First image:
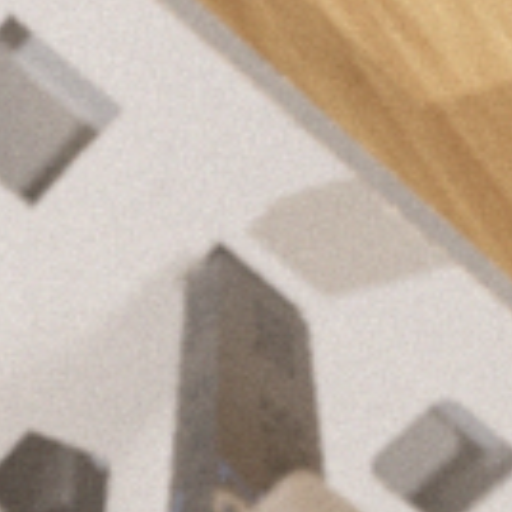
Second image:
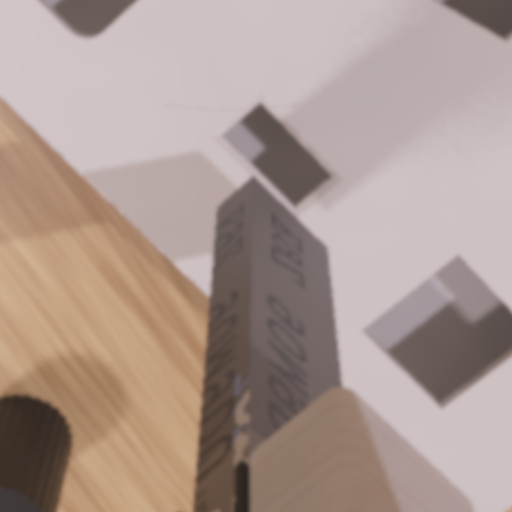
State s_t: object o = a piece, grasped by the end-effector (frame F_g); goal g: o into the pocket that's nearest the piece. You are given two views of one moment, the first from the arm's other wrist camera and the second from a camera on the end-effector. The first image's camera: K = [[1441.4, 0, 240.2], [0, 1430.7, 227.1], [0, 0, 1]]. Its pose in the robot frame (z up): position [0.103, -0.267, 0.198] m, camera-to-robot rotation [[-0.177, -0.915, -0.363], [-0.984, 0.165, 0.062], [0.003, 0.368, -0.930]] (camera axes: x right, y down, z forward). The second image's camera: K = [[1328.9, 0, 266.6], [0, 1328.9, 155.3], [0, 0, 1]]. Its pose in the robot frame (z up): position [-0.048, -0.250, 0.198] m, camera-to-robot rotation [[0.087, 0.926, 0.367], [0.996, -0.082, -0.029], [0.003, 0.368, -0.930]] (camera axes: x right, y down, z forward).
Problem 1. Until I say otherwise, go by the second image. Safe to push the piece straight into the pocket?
No. Move the piece 0.9 mm to the right and 4.9 mm toward the viewer. Then slide it straight in.

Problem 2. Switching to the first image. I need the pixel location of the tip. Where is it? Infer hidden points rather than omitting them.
(247, 301)

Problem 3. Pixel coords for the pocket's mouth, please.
(243, 298)

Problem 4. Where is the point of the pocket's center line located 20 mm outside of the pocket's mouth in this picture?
(244, 365)

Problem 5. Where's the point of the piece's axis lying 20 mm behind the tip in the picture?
(248, 374)

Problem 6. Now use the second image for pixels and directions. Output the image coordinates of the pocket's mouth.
(277, 158)

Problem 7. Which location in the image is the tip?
(272, 224)

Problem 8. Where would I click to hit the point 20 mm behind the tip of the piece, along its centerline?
(273, 291)

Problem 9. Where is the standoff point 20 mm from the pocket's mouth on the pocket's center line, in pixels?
(279, 215)

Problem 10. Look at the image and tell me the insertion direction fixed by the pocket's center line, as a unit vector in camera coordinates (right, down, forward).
[0.00, -0.37, 0.93]

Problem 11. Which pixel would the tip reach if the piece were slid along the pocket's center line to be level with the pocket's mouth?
(272, 190)

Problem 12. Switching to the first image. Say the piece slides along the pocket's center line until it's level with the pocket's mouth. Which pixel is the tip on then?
(246, 264)

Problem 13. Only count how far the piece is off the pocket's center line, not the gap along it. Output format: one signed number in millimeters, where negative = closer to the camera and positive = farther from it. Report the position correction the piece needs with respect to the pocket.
5.0

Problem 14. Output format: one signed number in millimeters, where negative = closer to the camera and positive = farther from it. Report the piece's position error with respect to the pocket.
-5.0
